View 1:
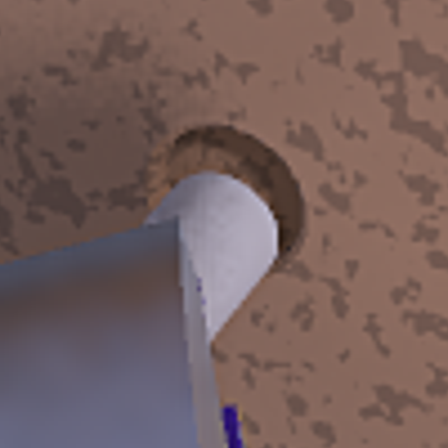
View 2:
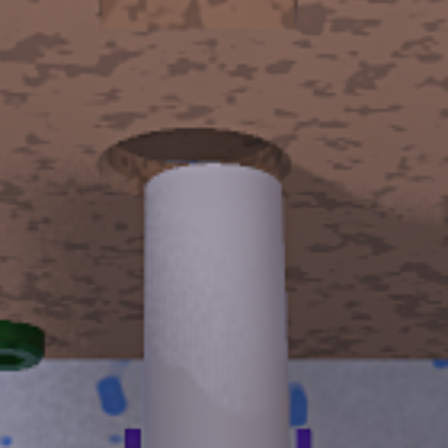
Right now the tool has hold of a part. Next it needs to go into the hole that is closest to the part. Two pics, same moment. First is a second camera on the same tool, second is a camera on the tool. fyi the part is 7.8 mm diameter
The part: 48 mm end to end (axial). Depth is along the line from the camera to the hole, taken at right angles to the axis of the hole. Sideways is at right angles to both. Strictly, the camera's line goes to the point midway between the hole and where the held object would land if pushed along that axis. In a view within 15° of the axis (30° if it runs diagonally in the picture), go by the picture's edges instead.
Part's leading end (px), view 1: [221, 228]
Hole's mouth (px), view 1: [225, 202]
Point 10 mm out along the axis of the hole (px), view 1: [156, 283]
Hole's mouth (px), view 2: [194, 166]
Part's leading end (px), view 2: [213, 190]
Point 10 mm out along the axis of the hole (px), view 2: [195, 352]
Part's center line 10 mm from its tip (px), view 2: [215, 379]
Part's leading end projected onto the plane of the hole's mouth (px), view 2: [213, 166]
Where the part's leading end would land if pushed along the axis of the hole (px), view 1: [230, 217]
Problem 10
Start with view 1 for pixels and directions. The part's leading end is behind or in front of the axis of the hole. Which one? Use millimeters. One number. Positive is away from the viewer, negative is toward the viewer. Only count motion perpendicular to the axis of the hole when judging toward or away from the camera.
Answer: +0.7
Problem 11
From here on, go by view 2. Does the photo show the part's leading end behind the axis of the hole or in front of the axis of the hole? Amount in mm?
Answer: 0.0 mm
